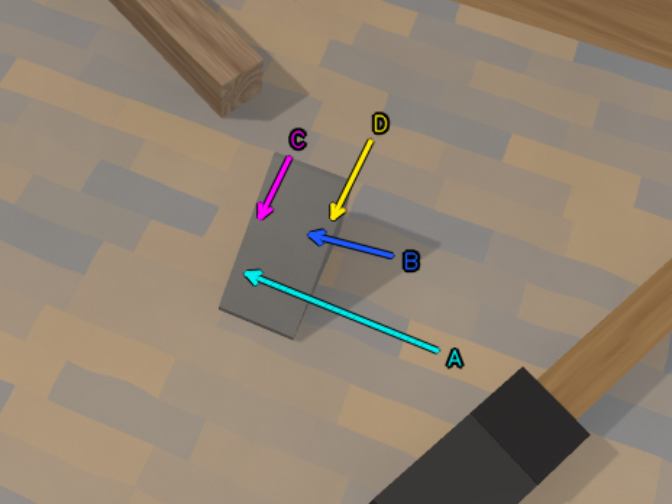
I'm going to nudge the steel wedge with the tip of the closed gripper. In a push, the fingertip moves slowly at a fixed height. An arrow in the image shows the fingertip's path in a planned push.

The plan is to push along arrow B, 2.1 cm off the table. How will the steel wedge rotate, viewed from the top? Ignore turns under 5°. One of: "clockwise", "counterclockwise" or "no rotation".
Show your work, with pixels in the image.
The push goes from (391, 255) to (310, 234).
In the image, it goes mostly left.
The center of mass is at (290, 238). Projected to the push's height, it's at (291, 229).
The push's line passes through the center of mass.
Pushing left, through the center of mass, slides it with almost no turn.
Answer: no rotation
